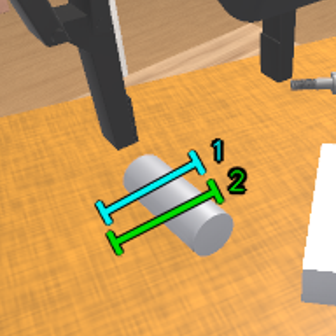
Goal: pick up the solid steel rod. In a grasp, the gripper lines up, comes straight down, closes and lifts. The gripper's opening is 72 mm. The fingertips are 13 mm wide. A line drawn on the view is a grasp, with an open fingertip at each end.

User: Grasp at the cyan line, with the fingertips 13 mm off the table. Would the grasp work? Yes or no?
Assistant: Yes
